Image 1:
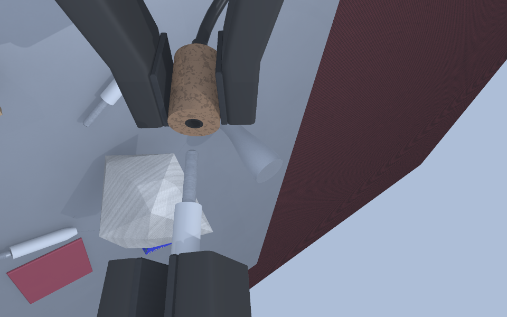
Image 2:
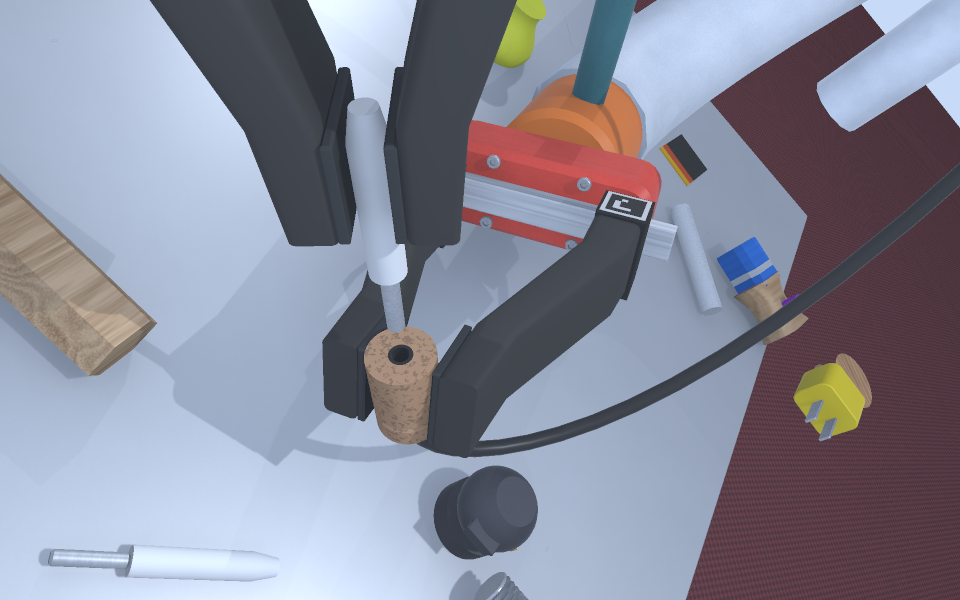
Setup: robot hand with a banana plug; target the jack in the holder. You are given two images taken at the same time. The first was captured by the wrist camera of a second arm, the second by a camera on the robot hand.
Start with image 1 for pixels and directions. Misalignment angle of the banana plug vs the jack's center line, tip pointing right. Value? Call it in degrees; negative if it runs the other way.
0
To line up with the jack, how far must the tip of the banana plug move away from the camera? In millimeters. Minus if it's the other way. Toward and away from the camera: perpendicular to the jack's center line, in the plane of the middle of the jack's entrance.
-0.1
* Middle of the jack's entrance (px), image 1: [194, 123]
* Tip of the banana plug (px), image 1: [192, 151]
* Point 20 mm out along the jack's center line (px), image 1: [190, 180]
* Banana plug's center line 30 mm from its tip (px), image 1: [185, 246]
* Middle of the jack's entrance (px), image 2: [400, 354]
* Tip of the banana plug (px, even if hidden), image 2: [396, 327]
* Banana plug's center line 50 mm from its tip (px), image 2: [368, 140]
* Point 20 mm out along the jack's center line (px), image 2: [392, 297]
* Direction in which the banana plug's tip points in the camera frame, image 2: [0.01, 0.66, 0.75]
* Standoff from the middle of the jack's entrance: 10.3 mm
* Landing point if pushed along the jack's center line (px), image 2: [400, 355]
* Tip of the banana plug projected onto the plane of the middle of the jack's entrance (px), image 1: [194, 123]
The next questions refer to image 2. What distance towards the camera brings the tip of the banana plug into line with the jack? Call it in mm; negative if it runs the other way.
-0.1
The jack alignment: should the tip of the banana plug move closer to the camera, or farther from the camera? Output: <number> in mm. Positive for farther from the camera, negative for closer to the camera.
0.1
